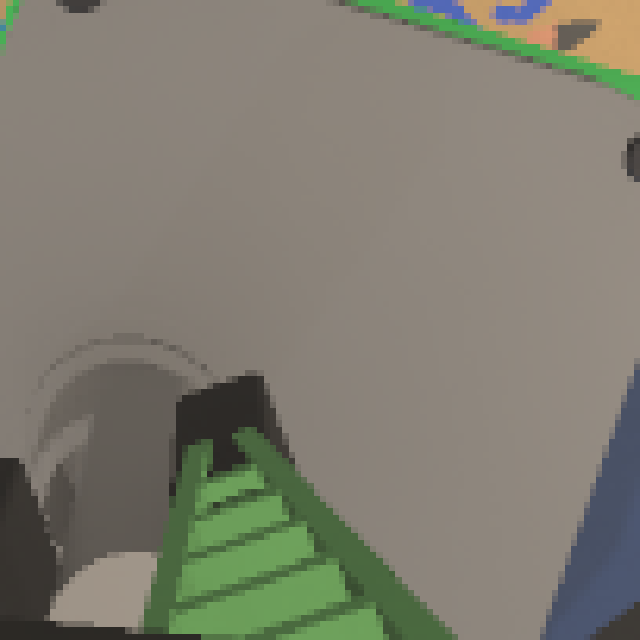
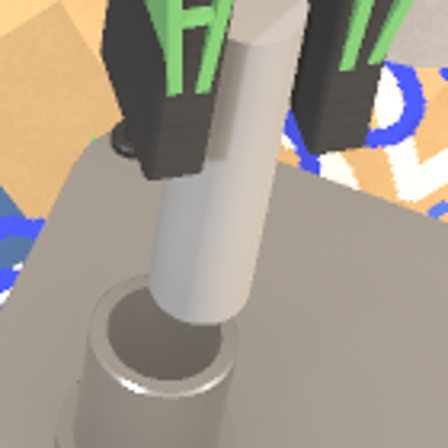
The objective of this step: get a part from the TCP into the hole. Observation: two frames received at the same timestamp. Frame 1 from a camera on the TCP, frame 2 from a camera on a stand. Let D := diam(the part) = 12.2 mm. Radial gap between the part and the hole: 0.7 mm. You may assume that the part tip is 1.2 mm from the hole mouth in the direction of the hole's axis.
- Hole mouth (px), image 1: (118, 506)
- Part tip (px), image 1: (156, 435)
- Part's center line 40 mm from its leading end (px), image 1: (142, 581)
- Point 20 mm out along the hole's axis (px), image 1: (108, 578)
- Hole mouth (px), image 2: (164, 332)
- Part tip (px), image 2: (198, 282)
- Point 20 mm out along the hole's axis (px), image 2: (183, 229)
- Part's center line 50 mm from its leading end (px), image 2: (251, 11)
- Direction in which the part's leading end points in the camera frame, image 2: [-0.02, 0.66, 0.75]
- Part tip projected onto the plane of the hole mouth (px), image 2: (197, 288)
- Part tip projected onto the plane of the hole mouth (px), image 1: (157, 432)
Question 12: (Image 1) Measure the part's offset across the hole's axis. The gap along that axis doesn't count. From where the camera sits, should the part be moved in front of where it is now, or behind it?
behind
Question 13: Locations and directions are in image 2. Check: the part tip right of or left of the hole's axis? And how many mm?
Right, 3 mm
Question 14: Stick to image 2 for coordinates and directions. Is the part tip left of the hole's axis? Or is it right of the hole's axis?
Right
